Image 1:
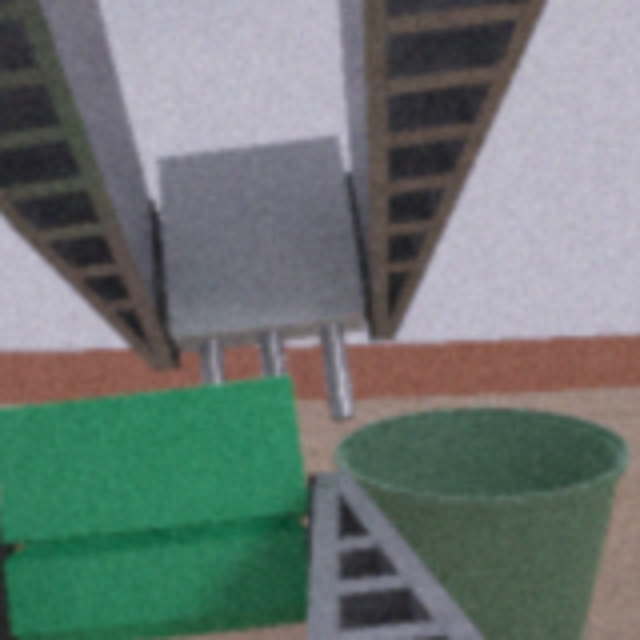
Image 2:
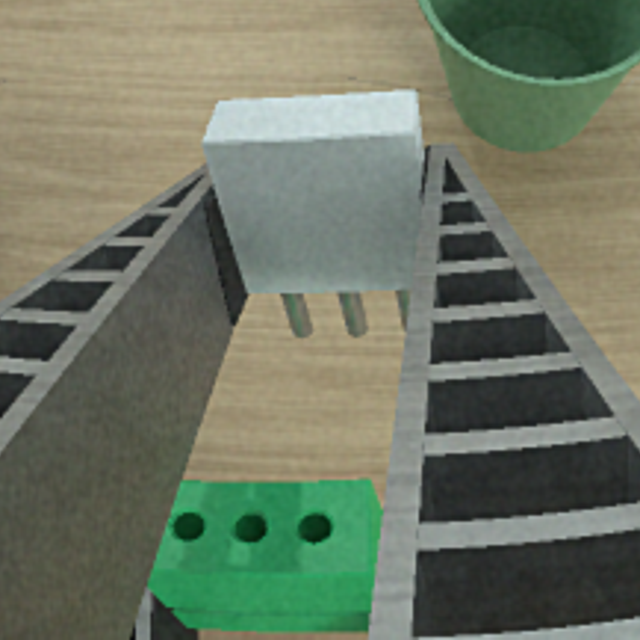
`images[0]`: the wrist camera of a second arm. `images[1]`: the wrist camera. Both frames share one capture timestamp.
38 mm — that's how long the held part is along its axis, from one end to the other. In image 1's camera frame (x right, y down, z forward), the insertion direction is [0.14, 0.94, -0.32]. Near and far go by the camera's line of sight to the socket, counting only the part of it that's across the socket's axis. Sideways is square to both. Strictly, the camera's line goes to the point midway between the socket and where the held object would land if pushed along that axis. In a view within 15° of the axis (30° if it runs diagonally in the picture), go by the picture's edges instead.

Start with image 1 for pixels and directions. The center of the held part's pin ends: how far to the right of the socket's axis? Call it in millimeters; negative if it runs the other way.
15
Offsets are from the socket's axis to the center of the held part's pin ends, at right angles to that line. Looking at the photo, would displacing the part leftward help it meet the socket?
Yes
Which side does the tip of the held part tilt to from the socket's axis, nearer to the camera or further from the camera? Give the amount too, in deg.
3° nearer
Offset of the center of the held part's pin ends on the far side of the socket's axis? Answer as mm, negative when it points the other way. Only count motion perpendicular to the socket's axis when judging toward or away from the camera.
31
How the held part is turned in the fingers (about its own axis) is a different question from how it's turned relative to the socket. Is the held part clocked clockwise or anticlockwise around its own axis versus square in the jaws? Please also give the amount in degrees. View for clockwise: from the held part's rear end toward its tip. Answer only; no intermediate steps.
0°
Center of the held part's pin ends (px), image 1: (281,426)
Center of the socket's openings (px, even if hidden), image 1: (148,402)
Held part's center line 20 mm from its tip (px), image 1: (263,279)
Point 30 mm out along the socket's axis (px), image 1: (124,131)
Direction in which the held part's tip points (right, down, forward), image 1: [0.13, 0.92, -0.36]
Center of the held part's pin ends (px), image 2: (357,329)
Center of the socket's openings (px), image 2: (249,526)
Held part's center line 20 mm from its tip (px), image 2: (333,227)
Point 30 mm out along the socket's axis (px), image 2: (168,393)
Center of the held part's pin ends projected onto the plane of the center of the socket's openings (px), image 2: (358,330)
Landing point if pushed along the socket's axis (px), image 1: (281,428)
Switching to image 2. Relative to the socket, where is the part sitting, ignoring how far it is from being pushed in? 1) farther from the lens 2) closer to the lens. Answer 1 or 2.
1
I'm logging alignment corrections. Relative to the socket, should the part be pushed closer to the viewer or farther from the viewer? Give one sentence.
It should be pushed closer to the viewer.
